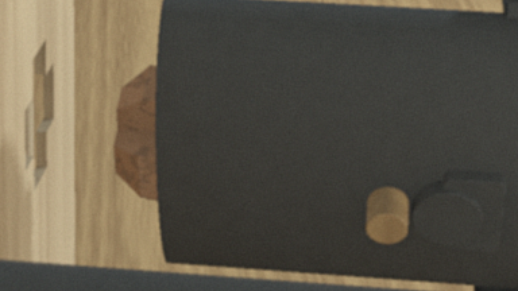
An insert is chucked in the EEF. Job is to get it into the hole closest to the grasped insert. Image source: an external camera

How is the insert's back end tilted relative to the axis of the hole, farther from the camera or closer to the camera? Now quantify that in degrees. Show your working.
If it were straight, the insert would be seen about 82° from end-on
It's seen about 82° from end-on
Its back end leans 82 - 82 = 0°
Final answer: 0°
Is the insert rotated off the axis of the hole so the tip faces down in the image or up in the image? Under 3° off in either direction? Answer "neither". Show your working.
Tip at (121, 131)
50 mm back along its center line: (496, 155)
If it were straight, that would be at (496, 155)
The difference has a component of 0.0 px down in the image
At about 7.6 px/mm, that's 0.0 / 7.6 = 0.0 mm
Its back end leans asin(0.0 / 50) = 0° that way
Final answer: neither
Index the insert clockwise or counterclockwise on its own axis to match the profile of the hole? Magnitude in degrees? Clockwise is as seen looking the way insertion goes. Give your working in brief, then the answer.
Across its tip, its midline runs from (119, 98) to (122, 162)
Matched to the hole, that would run from (121, 91) to (120, 170)
So it's rolled about 19° counterclockwise
Final answer: 19° clockwise
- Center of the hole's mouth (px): (40, 114)
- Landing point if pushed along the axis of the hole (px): (37, 126)
